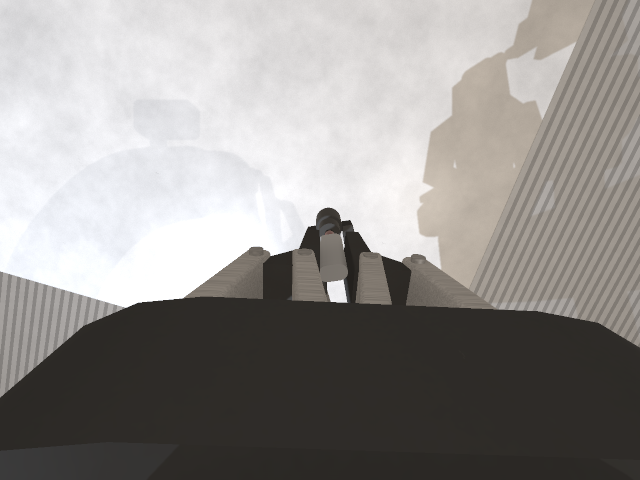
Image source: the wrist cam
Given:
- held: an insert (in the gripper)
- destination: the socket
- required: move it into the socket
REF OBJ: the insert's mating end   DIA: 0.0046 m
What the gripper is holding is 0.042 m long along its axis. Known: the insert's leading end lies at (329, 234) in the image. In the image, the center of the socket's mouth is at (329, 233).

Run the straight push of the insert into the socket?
Yes. It's lined up and straight, so slide it straight in.
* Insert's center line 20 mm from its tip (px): (331, 250)
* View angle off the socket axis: 19 deg
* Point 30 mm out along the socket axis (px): (331, 258)
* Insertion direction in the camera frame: [0.00, -0.35, 0.94]
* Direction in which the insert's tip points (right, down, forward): [0.00, -0.35, 0.94]
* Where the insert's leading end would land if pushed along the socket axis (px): (329, 233)
